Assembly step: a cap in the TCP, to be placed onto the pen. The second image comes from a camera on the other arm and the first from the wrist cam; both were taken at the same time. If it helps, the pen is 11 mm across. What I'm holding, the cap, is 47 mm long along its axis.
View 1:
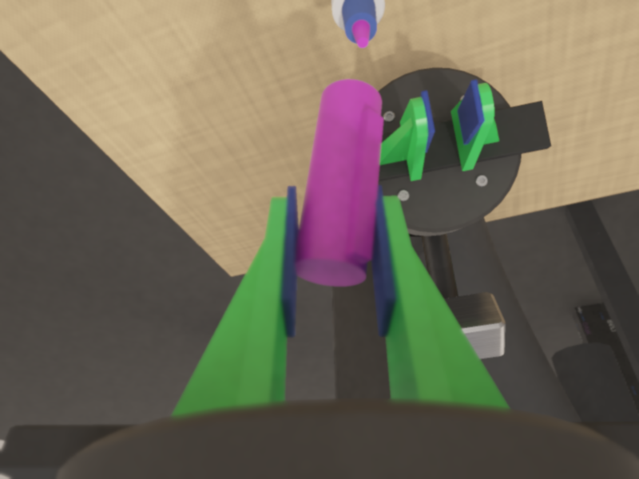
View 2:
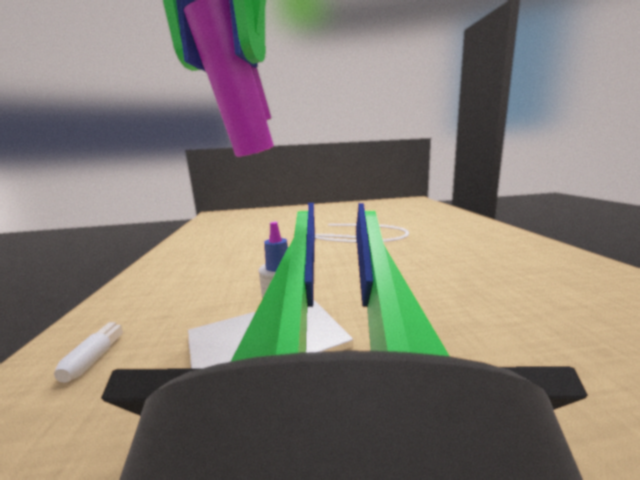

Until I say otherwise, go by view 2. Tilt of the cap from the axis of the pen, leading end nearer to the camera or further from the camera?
Further
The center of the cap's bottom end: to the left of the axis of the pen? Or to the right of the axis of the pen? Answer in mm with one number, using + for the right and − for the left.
-4.3
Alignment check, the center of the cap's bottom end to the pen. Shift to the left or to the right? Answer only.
Right
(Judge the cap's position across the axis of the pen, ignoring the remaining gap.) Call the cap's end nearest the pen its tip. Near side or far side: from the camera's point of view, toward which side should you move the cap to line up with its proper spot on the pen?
Near side
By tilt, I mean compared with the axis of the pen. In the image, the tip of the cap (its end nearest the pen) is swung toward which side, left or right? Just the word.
right
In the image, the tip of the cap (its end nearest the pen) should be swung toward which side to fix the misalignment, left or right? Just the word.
left
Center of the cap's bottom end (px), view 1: (351, 101)
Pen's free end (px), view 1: (362, 42)
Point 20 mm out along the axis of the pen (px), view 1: (368, 83)
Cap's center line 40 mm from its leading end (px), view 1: (332, 242)
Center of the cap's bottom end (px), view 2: (255, 150)
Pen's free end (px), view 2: (273, 222)
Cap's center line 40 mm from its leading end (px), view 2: (216, 31)
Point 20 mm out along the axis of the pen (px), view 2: (268, 173)
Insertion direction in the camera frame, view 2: [0.05, 0.96, 0.29]
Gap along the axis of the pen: 28.8 mm
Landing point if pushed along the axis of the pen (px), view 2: (263, 222)
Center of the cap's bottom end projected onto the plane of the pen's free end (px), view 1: (345, 40)
